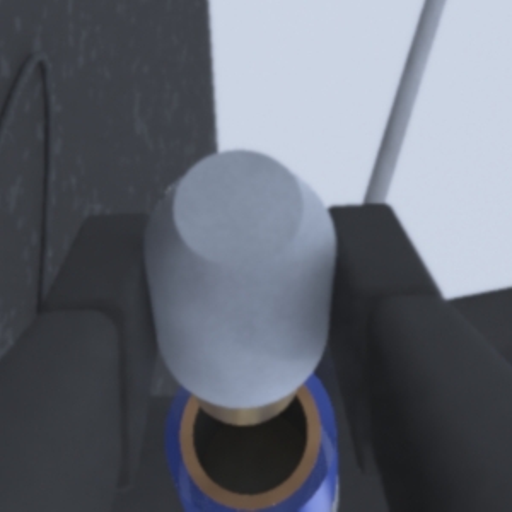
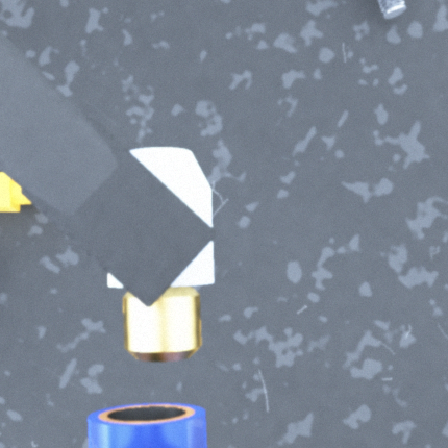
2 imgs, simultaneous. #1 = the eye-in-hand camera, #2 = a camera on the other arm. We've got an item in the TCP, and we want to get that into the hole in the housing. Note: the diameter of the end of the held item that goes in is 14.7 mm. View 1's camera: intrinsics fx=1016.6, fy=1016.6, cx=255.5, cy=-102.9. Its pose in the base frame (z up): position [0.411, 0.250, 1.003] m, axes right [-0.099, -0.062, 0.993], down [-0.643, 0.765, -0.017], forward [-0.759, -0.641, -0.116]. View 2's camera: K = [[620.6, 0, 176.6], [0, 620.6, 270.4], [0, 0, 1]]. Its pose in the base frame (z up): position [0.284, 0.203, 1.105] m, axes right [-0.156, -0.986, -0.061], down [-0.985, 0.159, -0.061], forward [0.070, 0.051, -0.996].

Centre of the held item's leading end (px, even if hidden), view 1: (244, 369)
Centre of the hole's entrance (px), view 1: (250, 430)
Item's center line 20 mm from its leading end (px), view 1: (241, 293)
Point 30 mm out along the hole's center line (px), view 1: (230, 329)
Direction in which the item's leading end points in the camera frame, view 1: [0.01, 0.74, 0.68]
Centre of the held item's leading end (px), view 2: (163, 357)
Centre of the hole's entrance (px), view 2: (146, 413)
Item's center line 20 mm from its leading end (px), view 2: (160, 252)
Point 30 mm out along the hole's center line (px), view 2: (140, 255)
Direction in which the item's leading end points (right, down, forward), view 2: [0.03, 1.00, 0.02]
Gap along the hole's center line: 10.5 mm
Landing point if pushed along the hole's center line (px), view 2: (165, 412)
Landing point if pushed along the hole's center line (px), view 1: (250, 402)
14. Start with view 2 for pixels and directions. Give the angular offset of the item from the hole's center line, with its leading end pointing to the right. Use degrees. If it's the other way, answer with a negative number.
0
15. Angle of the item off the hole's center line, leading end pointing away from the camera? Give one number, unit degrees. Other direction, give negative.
4
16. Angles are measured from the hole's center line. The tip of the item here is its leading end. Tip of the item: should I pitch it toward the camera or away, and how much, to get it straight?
Toward, 4°
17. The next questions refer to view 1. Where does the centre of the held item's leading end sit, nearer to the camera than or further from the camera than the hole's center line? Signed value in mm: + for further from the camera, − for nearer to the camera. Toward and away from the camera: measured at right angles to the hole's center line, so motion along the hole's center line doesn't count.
3.5
